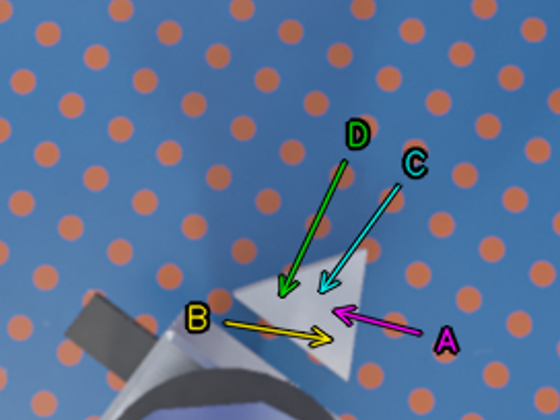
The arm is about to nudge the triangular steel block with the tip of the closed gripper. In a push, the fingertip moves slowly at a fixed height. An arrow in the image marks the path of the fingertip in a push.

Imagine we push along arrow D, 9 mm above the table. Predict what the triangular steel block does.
It slides, and turns counterclockwise by about 25° (seen from above).
